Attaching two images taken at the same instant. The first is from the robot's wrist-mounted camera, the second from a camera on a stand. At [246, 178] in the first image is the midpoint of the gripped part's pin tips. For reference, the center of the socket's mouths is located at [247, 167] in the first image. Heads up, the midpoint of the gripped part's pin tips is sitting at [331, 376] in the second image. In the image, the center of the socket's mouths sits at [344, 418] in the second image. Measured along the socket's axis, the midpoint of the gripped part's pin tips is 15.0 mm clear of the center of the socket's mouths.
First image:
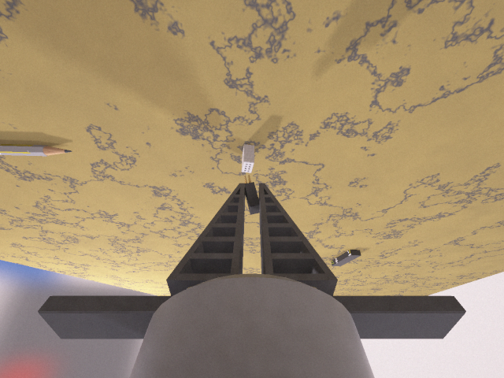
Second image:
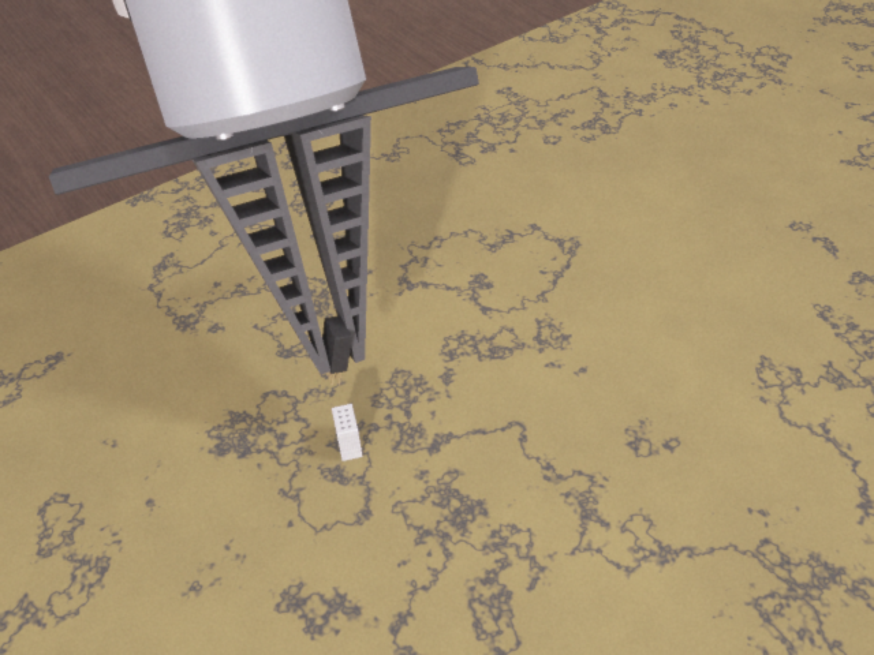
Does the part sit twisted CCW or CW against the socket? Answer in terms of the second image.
It sits twisted 10° CCW.
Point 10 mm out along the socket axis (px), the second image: [341, 400]
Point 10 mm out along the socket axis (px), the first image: [247, 179]
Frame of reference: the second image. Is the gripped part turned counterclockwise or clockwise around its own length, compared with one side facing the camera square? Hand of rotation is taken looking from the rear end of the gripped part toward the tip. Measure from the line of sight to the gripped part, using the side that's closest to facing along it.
Counterclockwise
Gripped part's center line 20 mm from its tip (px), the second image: [337, 334]
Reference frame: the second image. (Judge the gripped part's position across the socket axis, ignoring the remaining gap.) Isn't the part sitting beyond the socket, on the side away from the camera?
Yes
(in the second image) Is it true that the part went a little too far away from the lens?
Yes
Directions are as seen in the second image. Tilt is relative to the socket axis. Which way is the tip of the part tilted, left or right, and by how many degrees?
Left, 13 degrees
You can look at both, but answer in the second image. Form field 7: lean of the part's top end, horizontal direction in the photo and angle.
Right, 13°
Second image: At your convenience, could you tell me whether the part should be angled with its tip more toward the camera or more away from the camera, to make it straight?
Away
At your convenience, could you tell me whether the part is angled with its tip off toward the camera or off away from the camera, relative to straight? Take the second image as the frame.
Toward
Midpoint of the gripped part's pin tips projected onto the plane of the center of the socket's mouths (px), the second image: [337, 403]
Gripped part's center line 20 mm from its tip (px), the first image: [253, 204]
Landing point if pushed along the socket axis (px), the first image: [247, 160]
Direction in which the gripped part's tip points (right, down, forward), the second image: [-0.17, 0.75, 0.64]
